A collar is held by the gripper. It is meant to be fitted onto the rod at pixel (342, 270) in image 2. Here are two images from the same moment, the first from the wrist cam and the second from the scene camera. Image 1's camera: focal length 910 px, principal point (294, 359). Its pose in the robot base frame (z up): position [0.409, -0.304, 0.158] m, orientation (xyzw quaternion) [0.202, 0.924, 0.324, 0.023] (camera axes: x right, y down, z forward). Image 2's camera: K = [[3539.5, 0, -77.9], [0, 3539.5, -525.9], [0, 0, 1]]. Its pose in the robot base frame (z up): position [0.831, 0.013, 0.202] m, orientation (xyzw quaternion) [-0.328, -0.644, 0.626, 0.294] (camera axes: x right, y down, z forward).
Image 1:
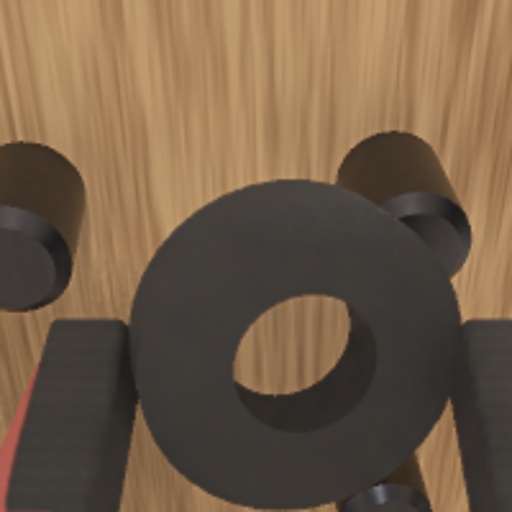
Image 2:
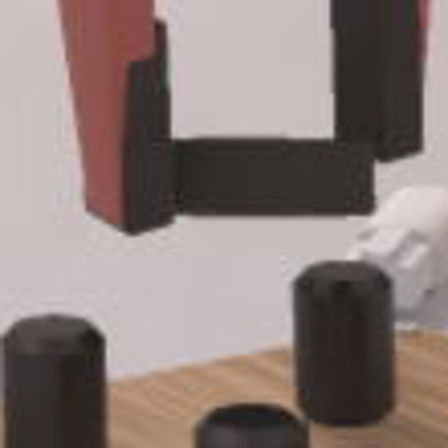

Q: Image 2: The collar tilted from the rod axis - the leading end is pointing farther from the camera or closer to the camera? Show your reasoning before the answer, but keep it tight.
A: If it were straight, the collar would be seen about 76° from end-on
It's seen about 93° from end-on
Its back end leans 93 - 76 = 17° farther from the camera, so its leading end points closer to the camera
=> closer
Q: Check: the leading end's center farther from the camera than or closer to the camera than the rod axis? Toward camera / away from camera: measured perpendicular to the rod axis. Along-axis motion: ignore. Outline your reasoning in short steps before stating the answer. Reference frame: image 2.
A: Image 2: leading end at (252, 212), rod at (342, 270)
Image 1: leading end at (284, 332), rod at (415, 253)
Let g be the gap along the axis, d the offset away from image 2's camera, and s the offset to the right in image 2
s ≈ -12.2 mm
In image 2 it looks 7.7 mm out along the axis: 0.96 g + 0.26 d = 7.7
In image 1 it looks -16.2 mm across the axis (right is positive): 0.84 d + 0.55 s = -16.2
Solving: g = 11.1 mm, d = -11.3 mm
=> closer
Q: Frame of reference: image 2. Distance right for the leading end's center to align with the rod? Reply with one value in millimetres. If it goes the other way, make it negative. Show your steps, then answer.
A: Leading end at (252, 212), rod at (342, 270)
Gap along the axis ≈ 11.1 mm
Pushed straight on, it lands at (254, 293)
Its miss has a component of 88.3 px left
Scale that way ≈ 7.25 px/mm
Offset = 88.3 / 7.25 = 12.2 mm
=> 12.2
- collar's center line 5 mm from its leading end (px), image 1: (296, 350)
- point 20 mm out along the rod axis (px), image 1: (454, 356)
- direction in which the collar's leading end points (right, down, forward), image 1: [-0.26, -0.39, 0.88]
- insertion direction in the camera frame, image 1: [-0.09, -0.61, 0.79]
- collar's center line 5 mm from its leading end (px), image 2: (251, 175)
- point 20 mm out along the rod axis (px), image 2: (338, 128)
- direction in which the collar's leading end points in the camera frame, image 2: [-0.01, 0.97, -0.25]
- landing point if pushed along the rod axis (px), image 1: (276, 277)
